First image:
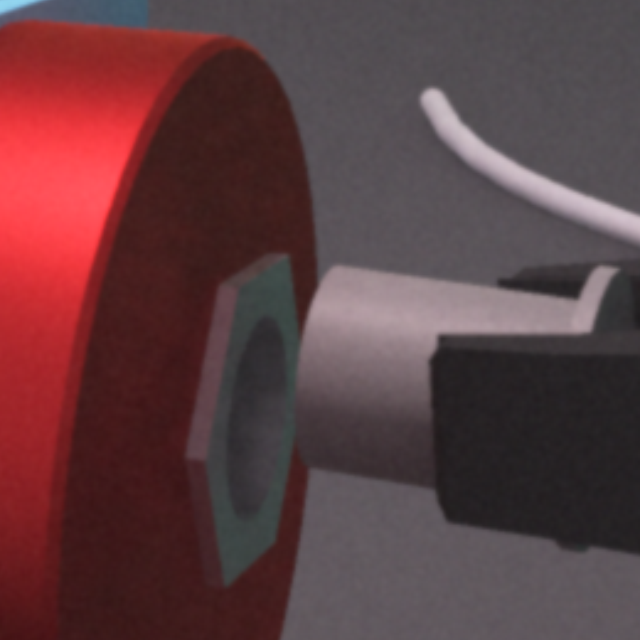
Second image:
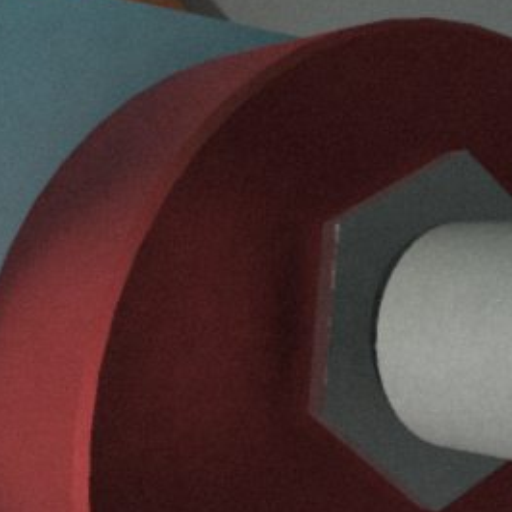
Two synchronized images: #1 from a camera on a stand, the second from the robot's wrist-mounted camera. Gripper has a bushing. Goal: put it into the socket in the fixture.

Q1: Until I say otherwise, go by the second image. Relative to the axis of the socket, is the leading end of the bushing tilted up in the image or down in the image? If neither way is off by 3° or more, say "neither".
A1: neither

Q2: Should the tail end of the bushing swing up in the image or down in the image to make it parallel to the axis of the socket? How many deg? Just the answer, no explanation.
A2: 1° up

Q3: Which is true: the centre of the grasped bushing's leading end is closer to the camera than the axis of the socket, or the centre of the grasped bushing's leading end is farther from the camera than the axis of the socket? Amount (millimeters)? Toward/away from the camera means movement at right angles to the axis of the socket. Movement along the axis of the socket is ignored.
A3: 6.8 mm closer

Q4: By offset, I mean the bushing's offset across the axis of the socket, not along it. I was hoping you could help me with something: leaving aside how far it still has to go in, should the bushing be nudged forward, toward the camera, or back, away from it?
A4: back
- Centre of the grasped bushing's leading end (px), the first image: [325, 366]
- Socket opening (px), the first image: [257, 418]
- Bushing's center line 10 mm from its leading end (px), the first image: [418, 381]
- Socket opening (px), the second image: [451, 330]
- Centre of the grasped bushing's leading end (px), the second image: [459, 334]
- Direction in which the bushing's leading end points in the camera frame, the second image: [-0.44, -0.04, 0.90]
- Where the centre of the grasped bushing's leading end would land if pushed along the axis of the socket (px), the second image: [402, 330]
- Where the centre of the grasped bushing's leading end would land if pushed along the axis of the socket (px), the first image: [259, 358]

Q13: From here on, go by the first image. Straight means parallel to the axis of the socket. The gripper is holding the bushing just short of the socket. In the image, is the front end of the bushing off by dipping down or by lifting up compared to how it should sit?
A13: up
